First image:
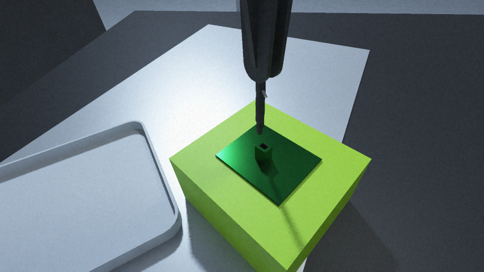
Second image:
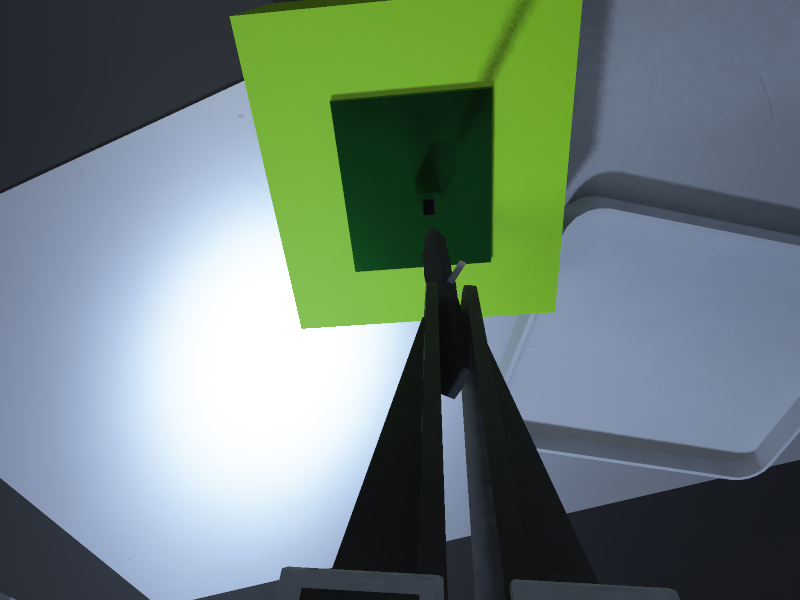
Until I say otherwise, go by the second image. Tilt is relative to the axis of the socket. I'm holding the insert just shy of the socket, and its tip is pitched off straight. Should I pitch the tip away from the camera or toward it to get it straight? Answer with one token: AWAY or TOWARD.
TOWARD

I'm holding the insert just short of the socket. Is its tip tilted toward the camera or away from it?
Away from the camera.

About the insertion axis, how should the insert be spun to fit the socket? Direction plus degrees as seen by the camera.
CCW 32°

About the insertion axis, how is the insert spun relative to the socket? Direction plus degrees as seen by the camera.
CW 32°

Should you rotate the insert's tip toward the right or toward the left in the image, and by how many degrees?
Toward the right, 2°

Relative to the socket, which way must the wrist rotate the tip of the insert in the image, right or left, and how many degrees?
Right, 2 degrees

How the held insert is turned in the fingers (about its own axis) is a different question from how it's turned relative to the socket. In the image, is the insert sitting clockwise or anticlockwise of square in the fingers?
clockwise

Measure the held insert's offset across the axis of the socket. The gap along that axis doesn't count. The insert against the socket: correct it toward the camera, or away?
toward the camera

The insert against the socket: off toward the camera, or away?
away

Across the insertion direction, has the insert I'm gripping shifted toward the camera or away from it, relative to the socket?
It has shifted away from the camera.
